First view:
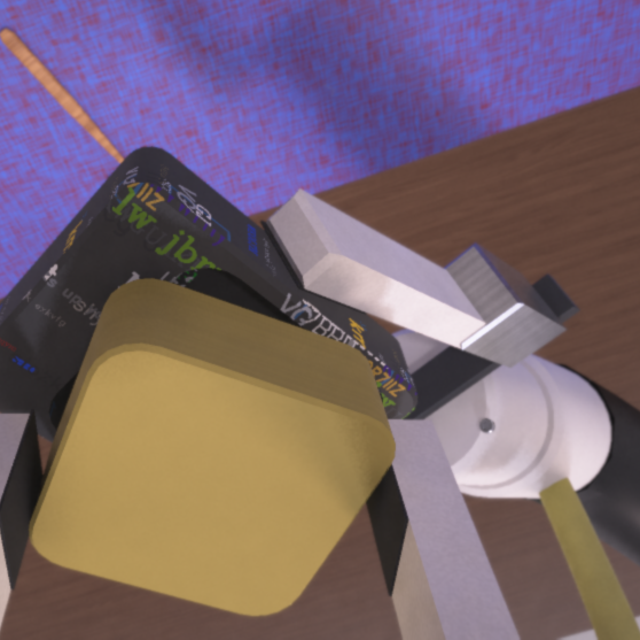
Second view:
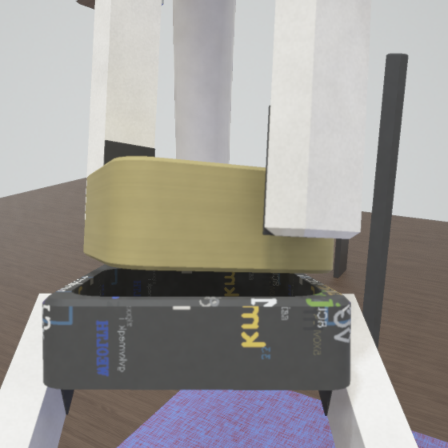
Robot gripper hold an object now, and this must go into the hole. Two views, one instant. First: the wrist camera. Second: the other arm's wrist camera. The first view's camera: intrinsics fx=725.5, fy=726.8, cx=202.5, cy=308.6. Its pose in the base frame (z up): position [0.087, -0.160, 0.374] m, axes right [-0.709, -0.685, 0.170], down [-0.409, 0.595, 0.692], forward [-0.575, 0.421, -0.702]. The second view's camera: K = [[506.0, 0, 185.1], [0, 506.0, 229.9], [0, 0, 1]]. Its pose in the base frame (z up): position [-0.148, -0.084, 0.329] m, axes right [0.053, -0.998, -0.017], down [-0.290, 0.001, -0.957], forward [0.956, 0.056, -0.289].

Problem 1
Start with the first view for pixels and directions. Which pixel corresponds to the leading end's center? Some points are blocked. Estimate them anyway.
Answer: (205, 417)
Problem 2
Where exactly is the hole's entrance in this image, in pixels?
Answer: (214, 411)
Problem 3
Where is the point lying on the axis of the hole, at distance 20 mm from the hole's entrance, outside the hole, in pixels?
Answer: (214, 478)
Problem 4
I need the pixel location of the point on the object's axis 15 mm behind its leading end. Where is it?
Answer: (204, 465)
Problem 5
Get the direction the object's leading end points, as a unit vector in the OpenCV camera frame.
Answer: [0.01, -0.51, 0.86]
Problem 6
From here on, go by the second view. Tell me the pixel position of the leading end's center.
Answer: (196, 262)
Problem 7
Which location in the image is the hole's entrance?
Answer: (196, 279)
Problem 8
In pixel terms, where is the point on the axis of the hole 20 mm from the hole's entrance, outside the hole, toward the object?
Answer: (195, 206)
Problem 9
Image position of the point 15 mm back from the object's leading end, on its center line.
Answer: (199, 209)
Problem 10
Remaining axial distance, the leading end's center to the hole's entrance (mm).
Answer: 4 mm
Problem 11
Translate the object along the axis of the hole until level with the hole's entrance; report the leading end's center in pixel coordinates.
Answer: (196, 277)
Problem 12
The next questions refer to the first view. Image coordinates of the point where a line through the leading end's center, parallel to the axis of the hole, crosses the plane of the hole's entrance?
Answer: (205, 404)
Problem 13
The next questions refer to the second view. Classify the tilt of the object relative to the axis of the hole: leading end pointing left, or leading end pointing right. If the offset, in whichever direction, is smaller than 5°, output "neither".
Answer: neither
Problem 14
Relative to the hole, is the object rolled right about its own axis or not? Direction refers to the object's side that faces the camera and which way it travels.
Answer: Yes
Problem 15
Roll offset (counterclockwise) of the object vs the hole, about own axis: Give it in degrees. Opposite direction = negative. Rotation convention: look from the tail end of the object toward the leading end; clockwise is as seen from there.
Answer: 20
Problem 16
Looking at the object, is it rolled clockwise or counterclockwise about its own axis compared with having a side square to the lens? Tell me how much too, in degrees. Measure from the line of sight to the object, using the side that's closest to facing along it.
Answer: 20° counterclockwise
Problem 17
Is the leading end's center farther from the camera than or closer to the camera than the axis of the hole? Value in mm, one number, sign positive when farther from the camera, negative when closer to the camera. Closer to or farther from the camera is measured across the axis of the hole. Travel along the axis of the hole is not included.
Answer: 3
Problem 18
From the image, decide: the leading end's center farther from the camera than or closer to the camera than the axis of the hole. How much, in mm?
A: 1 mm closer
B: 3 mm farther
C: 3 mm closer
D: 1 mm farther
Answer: B
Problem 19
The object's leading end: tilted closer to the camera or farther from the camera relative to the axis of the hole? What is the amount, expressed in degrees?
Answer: 2° closer
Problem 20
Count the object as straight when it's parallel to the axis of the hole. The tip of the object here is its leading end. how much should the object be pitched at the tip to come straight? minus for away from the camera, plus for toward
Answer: -2°
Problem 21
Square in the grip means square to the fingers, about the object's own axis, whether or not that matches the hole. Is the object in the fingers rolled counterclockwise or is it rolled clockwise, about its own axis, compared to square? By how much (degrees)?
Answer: 21° clockwise
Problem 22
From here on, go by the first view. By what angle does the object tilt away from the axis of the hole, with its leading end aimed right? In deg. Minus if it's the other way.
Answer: 0
